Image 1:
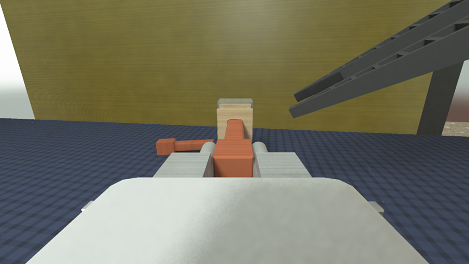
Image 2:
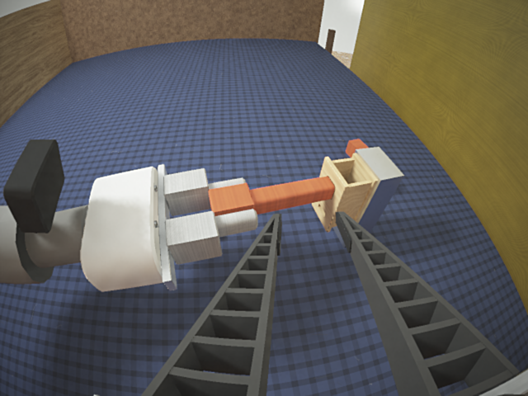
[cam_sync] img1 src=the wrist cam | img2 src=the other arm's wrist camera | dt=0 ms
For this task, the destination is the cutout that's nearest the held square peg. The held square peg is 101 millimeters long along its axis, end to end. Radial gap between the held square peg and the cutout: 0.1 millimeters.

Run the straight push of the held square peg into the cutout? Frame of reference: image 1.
Yes. It's lined up and straight, so push it straight in.
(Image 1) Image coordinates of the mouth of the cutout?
(235, 127)
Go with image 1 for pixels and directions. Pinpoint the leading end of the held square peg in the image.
(235, 127)
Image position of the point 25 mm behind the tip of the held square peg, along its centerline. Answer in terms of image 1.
(234, 134)
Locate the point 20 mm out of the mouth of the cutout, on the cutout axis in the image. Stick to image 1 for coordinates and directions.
(234, 132)
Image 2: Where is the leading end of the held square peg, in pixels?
(329, 187)
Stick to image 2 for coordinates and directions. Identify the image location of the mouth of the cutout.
(329, 187)
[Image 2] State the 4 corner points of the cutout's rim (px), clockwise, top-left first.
(327, 174), (336, 187), (331, 200), (323, 187)
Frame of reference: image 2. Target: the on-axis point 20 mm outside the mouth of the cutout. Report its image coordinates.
(308, 191)
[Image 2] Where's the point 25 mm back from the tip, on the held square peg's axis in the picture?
(303, 192)
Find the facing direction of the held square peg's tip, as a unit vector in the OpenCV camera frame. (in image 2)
[0.95, -0.18, 0.26]
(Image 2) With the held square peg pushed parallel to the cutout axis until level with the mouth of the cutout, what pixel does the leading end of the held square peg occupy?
(329, 187)
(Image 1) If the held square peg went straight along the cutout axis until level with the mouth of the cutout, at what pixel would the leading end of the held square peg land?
(235, 127)
